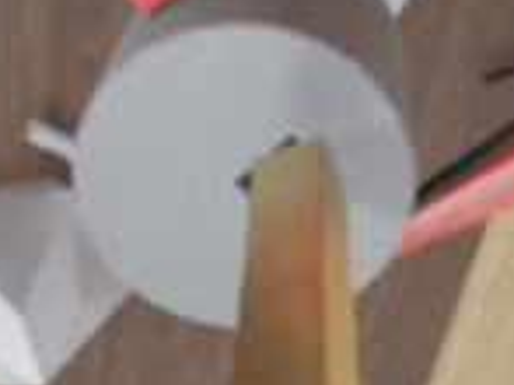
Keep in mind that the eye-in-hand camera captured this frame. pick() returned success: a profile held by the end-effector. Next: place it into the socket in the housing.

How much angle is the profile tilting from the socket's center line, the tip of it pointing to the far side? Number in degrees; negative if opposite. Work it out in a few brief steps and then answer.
Tip at (300, 178)
30 mm back along its center line: (297, 300)
If it were straight, that would be at (289, 305)
The difference has a component of 5.2 px to the near side
At about 7.83 px/mm, that's 5.2 / 7.83 = 0.7 mm
Its rear end leans asin(0.7 / 30) = 1° that way, so its tip points to the far side
=> 1

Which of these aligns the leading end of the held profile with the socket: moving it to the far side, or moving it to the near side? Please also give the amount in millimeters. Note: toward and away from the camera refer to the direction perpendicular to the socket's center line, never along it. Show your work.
Tip at (300, 178), socket at (289, 184)
Gap along the axis ≈ 9.0 mm
Pushed straight in, it lands at (303, 148)
Its miss has a component of 37.2 px to the near side
Scale that way ≈ 6.43 px/mm
Offset = 37.2 / 6.43 = 5.8 mm
=> Far side, 5.8 mm

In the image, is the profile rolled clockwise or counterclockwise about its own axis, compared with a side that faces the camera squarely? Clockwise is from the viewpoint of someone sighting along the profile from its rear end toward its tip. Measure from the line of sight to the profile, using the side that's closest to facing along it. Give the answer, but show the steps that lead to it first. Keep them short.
Across its tip, its midline runs from (265, 190) to (336, 166)
Square to the camera, that would run from (262, 178) to (338, 179)
So it's rolled about 21° counterclockwise
=> Counterclockwise

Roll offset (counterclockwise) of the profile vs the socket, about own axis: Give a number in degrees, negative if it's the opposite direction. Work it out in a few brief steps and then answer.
Across its tip, its midline runs from (265, 190) to (336, 166)
Matched to the socket, that would run from (272, 201) to (328, 155)
So it's rolled about 23° clockwise
=> -23
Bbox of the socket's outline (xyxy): [235, 135, 344, 232]
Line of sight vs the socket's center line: 28°
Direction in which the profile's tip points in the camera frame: [-0.07, -0.34, 0.94]
